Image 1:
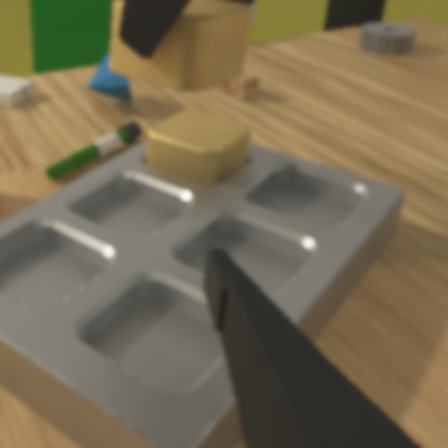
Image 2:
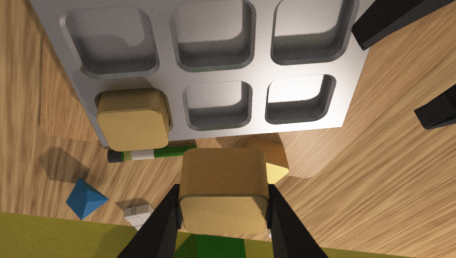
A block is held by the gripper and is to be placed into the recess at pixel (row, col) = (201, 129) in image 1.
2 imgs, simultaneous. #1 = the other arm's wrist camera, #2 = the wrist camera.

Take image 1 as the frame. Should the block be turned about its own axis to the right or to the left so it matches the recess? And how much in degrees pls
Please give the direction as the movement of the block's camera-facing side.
1° right
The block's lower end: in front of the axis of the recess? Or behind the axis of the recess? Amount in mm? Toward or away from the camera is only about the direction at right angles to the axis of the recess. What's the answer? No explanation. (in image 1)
10.1 mm in front
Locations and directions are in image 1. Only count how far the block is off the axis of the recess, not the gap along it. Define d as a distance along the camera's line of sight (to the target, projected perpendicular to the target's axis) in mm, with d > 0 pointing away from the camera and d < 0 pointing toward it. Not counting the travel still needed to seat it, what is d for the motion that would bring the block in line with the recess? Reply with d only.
10.1
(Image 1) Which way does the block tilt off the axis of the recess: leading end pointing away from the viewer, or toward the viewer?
toward
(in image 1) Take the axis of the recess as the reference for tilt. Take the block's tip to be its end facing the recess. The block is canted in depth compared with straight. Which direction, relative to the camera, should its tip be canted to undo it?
Away from the camera
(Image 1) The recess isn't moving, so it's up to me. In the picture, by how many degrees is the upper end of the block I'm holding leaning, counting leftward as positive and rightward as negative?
-3°
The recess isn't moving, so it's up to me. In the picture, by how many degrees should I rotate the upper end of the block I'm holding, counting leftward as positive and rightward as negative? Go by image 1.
3°
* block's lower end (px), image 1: (176, 72)
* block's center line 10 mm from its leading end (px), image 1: (179, 44)
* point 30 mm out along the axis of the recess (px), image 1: (130, 134)
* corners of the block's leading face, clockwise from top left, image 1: (105, 70), (164, 55), (246, 75), (190, 94)
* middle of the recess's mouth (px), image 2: (218, 107)
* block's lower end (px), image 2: (224, 170)
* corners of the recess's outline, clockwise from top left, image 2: (183, 87), (249, 82), (248, 125), (190, 130)
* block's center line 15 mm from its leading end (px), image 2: (224, 198)
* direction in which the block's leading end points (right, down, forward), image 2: [0.00, -0.76, 0.65]
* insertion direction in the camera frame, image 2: [-0.09, -0.76, 0.64]
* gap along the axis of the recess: 58.8 mm
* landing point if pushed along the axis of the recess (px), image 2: (215, 85)
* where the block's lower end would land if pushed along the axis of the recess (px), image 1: (169, 216)
